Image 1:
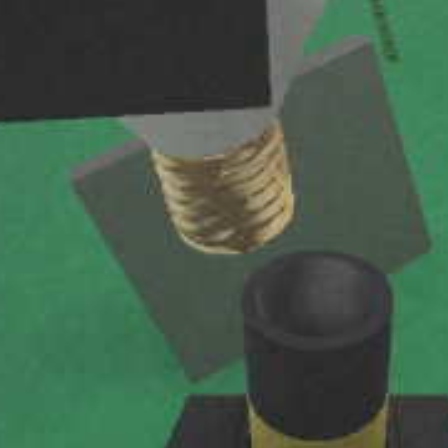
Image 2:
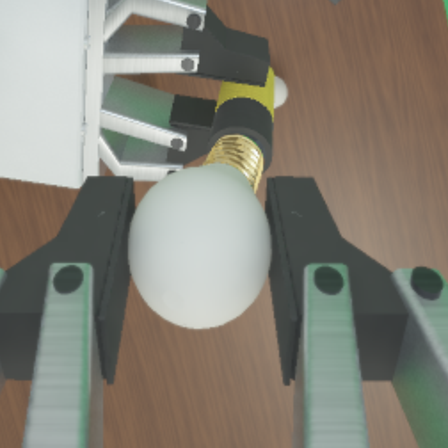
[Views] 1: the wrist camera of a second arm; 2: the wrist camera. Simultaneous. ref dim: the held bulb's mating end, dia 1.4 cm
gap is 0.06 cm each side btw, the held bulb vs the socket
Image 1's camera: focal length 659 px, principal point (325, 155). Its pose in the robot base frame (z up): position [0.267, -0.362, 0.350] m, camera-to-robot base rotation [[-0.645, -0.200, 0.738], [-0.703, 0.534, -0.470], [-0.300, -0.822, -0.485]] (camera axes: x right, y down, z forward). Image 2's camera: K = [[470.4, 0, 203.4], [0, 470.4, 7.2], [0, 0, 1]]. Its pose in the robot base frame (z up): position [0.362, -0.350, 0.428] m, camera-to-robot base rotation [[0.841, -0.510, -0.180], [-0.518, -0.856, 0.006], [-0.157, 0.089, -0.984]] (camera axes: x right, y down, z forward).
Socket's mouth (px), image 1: (317, 294)
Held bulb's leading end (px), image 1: (236, 214)
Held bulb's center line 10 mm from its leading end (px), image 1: (218, 145)
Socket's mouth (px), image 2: (239, 153)
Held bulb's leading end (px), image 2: (238, 157)
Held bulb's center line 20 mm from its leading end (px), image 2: (215, 206)
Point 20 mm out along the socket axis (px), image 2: (232, 207)
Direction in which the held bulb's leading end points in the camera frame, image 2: [0.31, -0.25, 0.92]
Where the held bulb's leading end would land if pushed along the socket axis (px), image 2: (242, 127)
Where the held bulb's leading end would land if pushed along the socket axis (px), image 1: (242, 298)

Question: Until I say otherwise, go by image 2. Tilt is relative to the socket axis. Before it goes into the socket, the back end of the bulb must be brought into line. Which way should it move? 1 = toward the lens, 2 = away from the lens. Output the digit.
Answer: 2

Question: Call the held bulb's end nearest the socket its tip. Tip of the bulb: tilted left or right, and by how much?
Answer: Right by 10°

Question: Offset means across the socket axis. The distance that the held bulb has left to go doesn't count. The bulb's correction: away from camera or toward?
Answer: Away from the camera.
